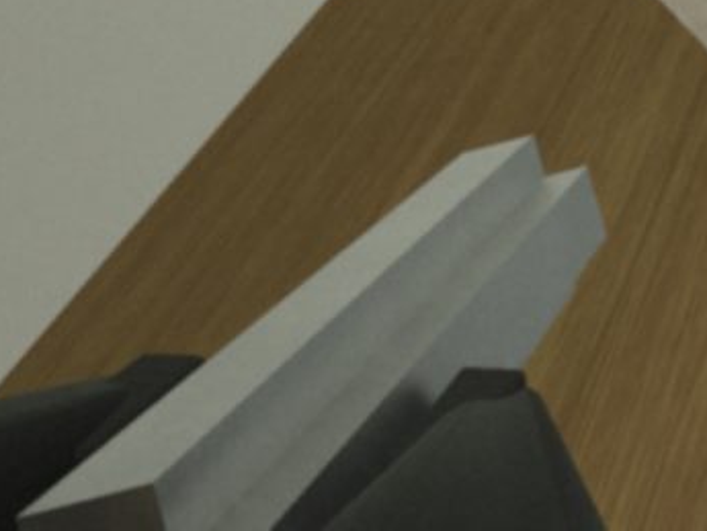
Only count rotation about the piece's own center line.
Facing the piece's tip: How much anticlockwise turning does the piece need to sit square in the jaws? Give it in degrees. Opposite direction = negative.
+17

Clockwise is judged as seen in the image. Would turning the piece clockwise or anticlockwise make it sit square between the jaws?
clockwise

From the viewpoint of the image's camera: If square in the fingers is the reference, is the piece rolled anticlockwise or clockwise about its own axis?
anticlockwise
